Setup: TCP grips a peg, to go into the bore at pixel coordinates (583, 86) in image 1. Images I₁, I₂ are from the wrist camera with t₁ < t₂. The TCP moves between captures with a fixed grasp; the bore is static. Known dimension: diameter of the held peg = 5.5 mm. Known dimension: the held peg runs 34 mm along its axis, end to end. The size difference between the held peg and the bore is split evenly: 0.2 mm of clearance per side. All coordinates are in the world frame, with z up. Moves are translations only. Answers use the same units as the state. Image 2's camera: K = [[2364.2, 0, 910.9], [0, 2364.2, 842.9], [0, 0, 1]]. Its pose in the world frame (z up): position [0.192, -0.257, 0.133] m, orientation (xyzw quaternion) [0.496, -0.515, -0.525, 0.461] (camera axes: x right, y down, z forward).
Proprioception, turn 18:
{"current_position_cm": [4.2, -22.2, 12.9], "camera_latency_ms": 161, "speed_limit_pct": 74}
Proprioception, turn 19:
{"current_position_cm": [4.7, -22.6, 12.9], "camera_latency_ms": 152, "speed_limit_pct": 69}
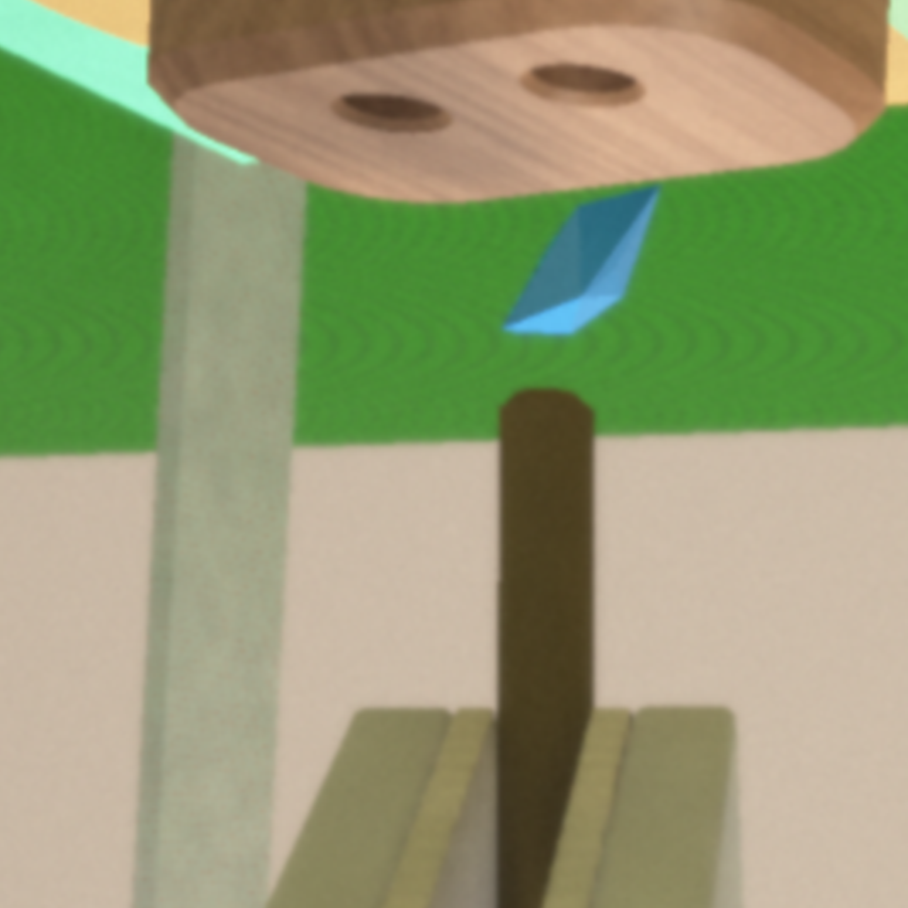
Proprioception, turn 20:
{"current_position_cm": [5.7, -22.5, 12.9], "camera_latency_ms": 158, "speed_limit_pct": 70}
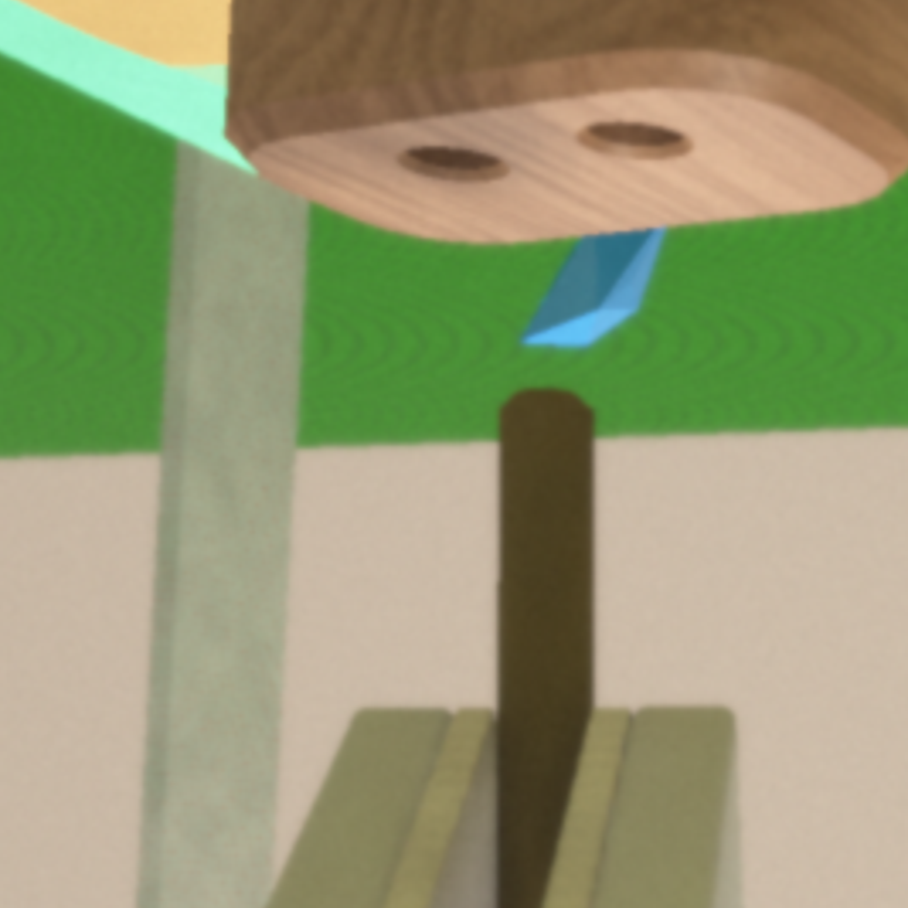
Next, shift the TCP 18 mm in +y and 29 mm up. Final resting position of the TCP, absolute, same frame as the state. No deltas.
[5.7, -20.7, 15.8]
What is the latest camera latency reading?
158 ms
